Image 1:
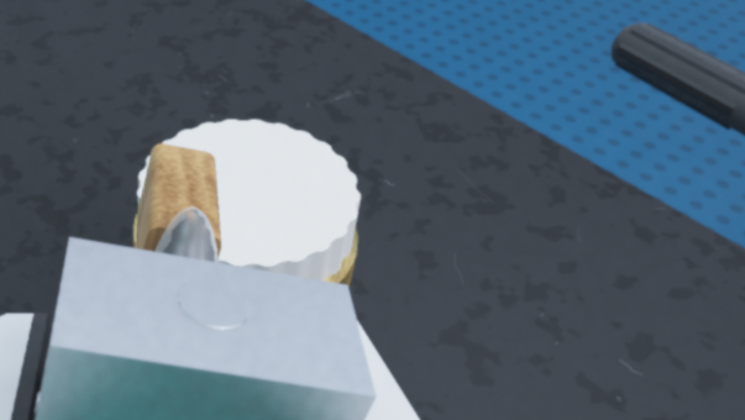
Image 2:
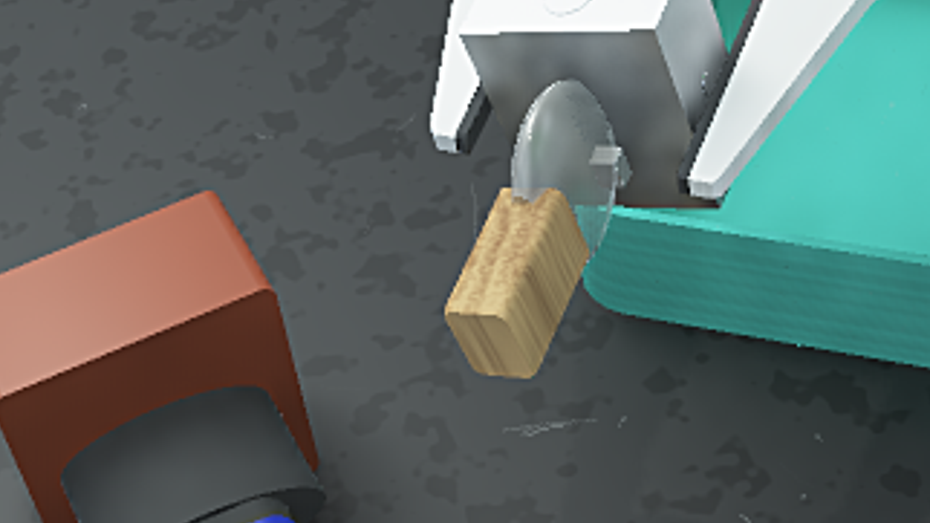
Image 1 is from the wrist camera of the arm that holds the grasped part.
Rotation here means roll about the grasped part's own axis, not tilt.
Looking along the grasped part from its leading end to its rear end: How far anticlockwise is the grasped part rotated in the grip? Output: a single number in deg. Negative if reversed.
12

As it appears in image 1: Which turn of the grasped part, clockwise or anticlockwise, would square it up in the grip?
Anticlockwise
